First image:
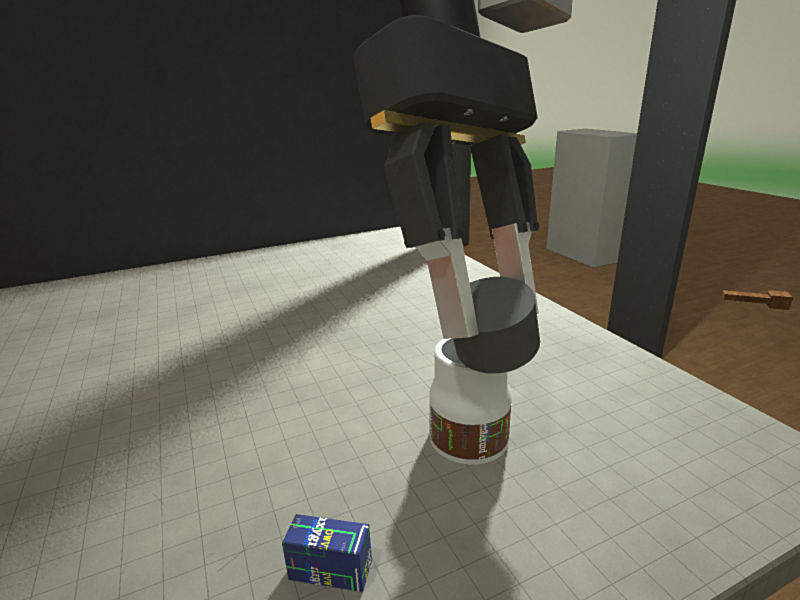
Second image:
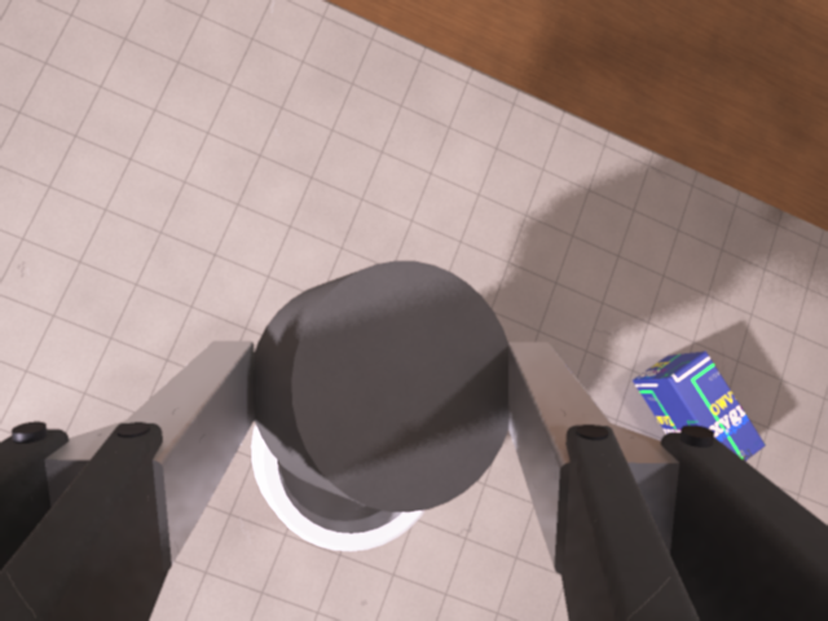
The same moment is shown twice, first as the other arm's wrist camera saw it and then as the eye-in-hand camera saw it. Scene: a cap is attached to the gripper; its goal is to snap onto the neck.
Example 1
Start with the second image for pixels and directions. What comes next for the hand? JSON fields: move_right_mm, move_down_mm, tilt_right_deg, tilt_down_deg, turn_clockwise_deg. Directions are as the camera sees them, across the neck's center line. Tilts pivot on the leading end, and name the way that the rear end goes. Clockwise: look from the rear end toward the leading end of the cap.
{"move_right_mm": 1.5, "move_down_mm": 17.9, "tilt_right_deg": -17, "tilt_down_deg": -1, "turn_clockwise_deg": 0}
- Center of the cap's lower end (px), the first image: (497,343)
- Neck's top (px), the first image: (471,349)
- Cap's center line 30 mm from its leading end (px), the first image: (489,305)
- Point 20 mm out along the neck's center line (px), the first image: (472,321)
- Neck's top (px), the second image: (353,455)
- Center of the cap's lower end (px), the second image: (352,383)
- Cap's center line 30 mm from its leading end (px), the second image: (408,384)
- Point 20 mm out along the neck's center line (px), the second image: (361,462)
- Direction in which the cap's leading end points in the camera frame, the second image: [-0.45, 0.10, 0.89]
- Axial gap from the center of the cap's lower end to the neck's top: 10.1 mm
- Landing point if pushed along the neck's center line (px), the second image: (348,384)
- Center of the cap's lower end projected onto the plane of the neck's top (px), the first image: (496,358)
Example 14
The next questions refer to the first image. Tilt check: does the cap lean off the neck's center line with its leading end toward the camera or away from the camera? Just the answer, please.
Away
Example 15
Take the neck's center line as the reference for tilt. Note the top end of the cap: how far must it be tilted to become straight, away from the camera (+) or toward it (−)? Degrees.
14°
